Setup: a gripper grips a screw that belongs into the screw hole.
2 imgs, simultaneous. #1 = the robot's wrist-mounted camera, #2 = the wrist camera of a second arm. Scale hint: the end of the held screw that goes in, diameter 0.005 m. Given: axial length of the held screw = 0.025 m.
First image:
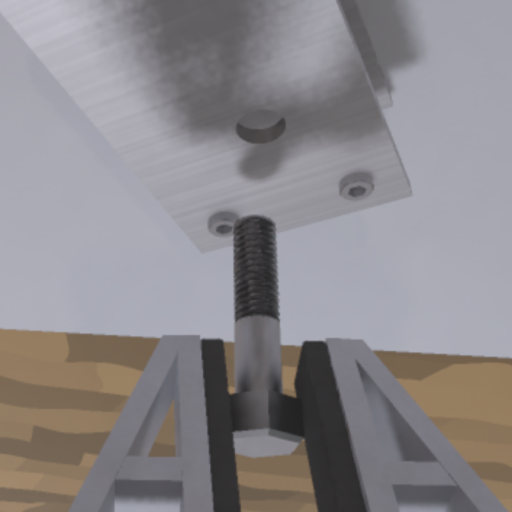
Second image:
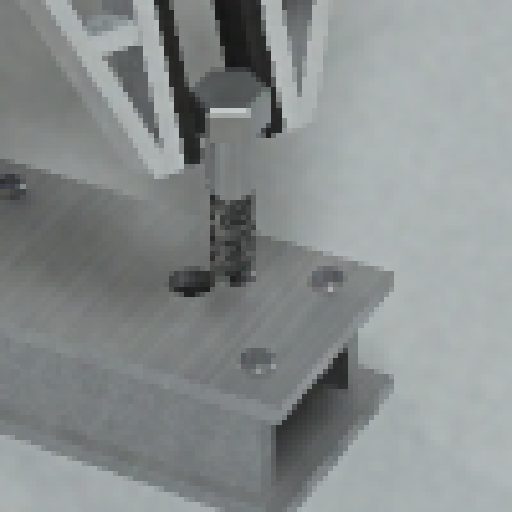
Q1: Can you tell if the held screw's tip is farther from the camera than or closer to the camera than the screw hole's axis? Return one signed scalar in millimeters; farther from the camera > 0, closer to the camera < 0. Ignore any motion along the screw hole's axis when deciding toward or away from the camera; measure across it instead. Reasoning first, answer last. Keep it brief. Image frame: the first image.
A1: The first image: leading end at (254,225), screw hole at (260,127)
The second image: leading end at (233,274), screw hole at (191,282)
Let g be the gap along the axis, d the offset away from the first image's camera, and s the offset to the right in the first image
s ≈ -1.6 mm
In the first image it looks 10.9 mm out along the axis: 0.74 g + 0.67 d + 0.01 s = 10.9
In the second image it looks 0.7 mm out along the axis: 0.81 g - 0.44 d + 0.38 s = 0.7
Solving: g = 6.5 mm, d = 9.1 mm
=> 9.1

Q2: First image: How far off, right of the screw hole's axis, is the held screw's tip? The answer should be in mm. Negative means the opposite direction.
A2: -1.6

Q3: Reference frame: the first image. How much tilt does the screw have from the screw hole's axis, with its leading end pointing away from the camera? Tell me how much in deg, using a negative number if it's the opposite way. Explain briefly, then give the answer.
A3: If it were straight, the screw would be seen about 55° from end-on
It's seen about 58° from end-on
Its tail end leans 58 - 55 = 3° farther from the camera, so its leading end points closer to the camera
=> -3

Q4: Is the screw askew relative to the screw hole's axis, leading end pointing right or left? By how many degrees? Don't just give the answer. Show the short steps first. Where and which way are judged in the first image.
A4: Leading end at (254,225)
20 mm back along its center line: (258,393)
If it were straight, that would be at (267,388)
The difference has a component of 9.1 px left
At about 10.02 px/mm, that's 9.1 / 10.02 = 0.9 mm
Its tail end leans asin(0.9 / 20) = 3° that way, so its leading end points right
=> 3 deg right
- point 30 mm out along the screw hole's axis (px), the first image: (284,382)
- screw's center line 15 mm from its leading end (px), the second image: (230,167)
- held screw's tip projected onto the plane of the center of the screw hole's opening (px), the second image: (235,321)
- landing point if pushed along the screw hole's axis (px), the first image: (250,180)

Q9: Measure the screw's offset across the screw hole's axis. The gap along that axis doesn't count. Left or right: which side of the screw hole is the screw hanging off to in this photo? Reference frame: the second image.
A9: right

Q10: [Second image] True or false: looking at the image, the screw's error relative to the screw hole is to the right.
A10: True
